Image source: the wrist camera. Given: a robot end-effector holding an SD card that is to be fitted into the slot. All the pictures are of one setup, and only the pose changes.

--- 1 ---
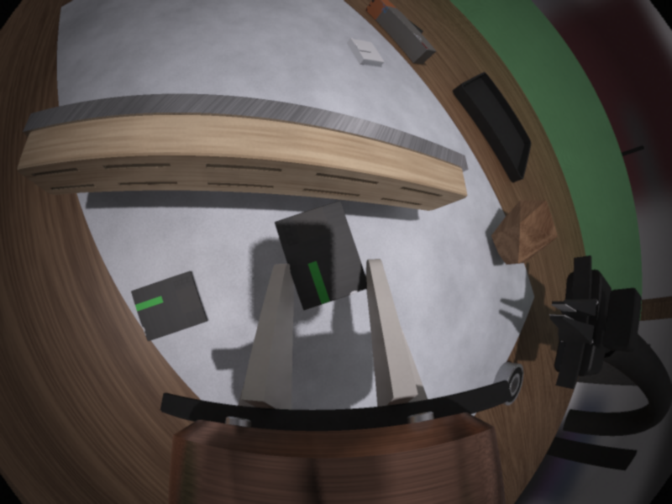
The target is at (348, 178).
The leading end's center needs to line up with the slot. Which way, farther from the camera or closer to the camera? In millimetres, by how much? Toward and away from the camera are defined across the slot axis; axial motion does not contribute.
Closer, 1.1 mm
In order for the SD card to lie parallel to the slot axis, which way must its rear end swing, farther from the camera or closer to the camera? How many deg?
Closer, 6 degrees
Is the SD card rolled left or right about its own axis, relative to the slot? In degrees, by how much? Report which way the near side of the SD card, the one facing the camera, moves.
Left, 20 degrees
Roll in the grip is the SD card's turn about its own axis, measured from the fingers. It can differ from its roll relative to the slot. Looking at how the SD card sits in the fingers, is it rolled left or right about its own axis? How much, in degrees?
Right, 6 degrees
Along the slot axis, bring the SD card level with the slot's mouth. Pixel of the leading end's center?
(306, 182)

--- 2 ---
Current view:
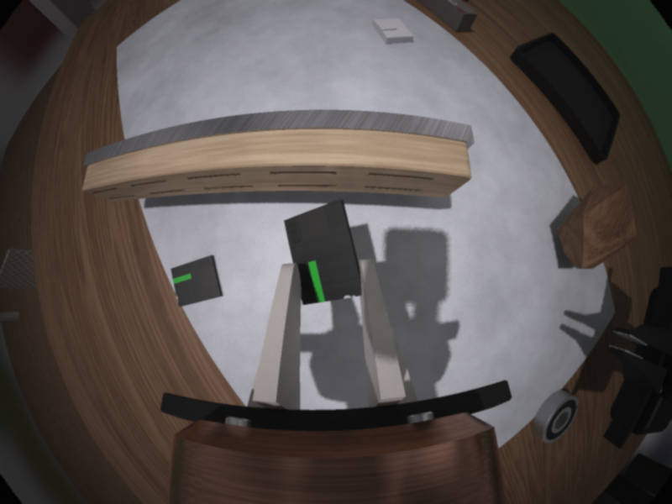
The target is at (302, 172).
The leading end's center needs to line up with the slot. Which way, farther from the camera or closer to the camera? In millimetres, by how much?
Closer, 0.5 mm
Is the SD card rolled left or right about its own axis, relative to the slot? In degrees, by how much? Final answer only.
Left, 26 degrees
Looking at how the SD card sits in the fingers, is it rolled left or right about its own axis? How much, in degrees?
Left, 26 degrees
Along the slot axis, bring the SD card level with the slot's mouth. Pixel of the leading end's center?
(313, 173)

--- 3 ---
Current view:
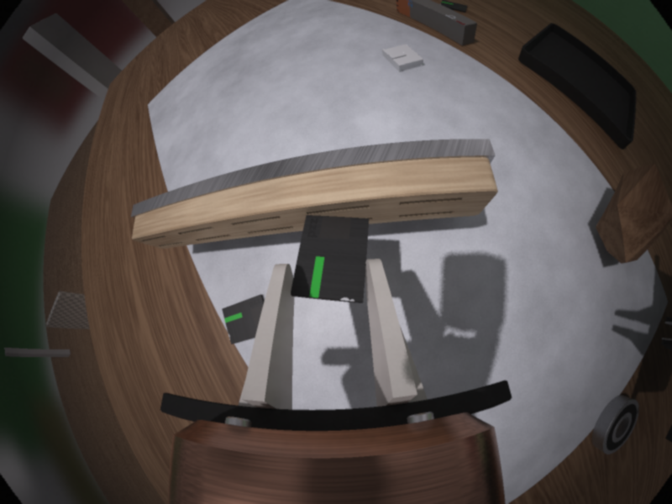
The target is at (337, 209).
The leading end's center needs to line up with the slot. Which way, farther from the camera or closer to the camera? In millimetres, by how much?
Farther, 0.3 mm
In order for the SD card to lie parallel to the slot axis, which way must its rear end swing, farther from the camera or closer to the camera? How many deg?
Farther, 14 degrees
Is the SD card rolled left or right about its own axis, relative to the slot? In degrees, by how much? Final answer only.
Right, 8 degrees
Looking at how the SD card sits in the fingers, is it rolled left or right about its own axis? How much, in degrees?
Left, 2 degrees
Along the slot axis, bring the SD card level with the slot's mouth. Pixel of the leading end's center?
(337, 209)

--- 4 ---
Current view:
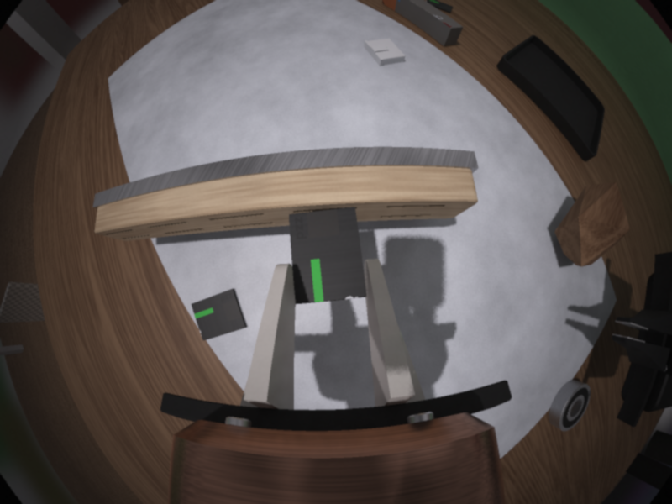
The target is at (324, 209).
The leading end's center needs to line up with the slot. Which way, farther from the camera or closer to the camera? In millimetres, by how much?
Farther, 5.2 mm
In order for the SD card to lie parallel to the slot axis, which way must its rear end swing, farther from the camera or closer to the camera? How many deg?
Farther, 4 degrees
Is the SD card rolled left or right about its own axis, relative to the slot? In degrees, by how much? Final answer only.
0 degrees
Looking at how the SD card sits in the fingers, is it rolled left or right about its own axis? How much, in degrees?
0 degrees
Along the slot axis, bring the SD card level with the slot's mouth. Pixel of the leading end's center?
(321, 205)

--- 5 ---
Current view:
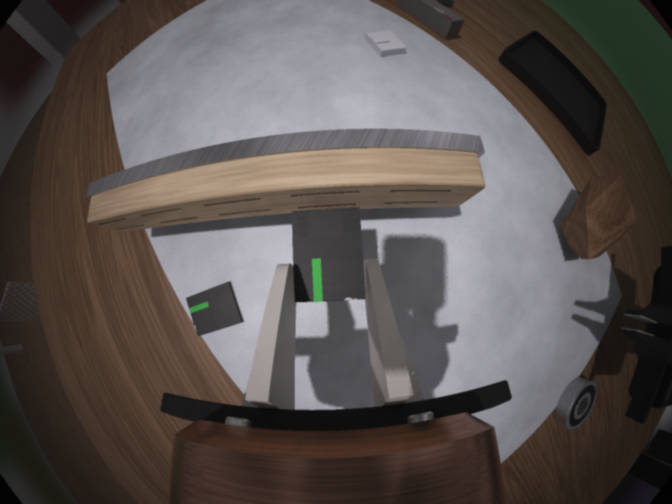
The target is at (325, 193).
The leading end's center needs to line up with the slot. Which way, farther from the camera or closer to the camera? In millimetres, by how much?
0.0 mm
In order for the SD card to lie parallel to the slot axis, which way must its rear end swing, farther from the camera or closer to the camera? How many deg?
0 degrees
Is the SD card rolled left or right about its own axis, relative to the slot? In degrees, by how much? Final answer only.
0 degrees
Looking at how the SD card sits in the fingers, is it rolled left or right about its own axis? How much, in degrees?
0 degrees
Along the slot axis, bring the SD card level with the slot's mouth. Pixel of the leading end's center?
(325, 193)

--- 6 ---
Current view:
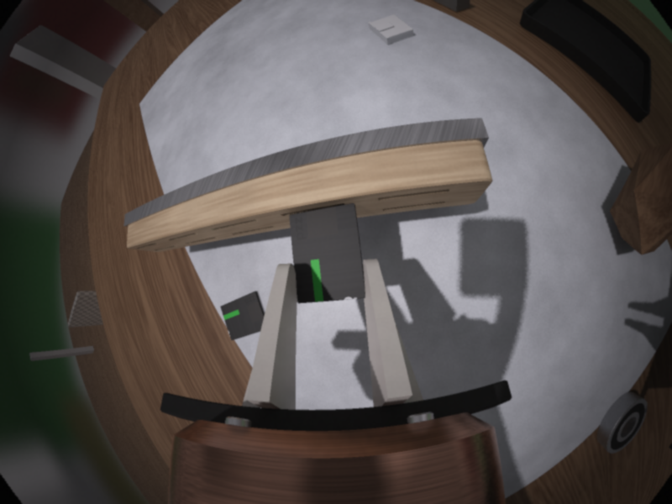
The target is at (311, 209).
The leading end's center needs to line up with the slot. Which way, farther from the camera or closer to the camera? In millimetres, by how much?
Farther, 1.4 mm
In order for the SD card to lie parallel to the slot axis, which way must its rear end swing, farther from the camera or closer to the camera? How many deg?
Closer, 1 degree
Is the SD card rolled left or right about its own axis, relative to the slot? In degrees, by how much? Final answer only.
Right, 2 degrees
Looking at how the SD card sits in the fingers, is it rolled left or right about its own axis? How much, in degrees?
Left, 14 degrees
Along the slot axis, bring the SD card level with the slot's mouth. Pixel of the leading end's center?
(321, 208)

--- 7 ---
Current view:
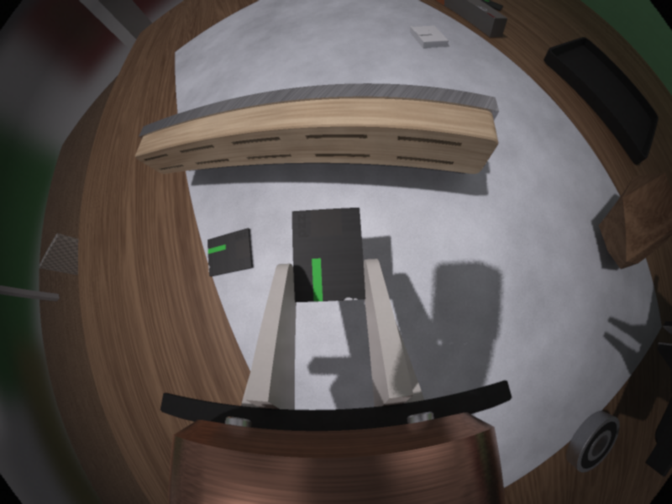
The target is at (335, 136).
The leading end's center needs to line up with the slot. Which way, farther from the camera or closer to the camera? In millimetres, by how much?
Closer, 2.3 mm
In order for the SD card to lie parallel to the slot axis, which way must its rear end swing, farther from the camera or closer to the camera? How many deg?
Closer, 1 degree
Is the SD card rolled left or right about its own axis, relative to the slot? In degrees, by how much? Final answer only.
Right, 10 degrees
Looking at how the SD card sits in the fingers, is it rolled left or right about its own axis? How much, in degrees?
0 degrees
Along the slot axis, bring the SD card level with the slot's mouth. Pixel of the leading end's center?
(336, 139)

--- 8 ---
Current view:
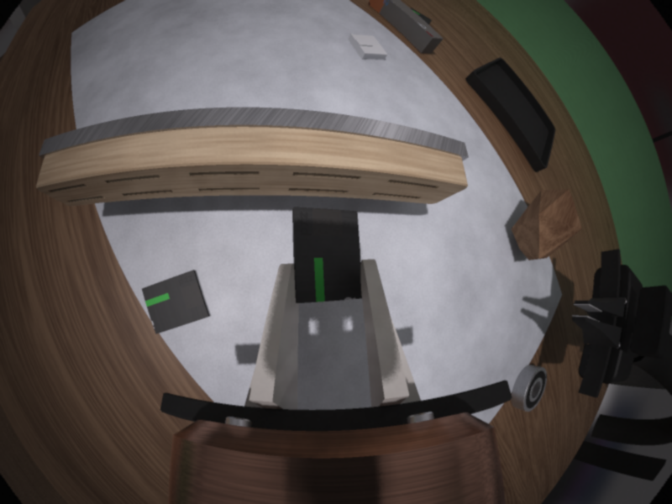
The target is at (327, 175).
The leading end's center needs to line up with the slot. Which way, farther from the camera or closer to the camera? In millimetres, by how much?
Closer, 4.1 mm
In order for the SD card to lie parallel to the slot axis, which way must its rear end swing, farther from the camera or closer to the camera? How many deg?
0 degrees
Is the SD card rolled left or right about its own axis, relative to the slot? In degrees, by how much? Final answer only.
Right, 7 degrees
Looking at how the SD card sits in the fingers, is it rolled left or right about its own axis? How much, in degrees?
Right, 23 degrees
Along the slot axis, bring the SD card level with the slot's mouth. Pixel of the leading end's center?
(324, 180)
